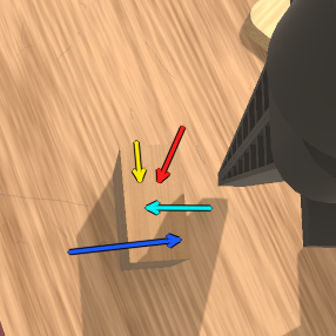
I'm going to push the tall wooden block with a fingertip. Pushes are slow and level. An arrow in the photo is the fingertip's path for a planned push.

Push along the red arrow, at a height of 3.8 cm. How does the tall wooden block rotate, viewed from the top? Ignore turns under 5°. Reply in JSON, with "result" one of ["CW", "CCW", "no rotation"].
{"result": "no rotation"}
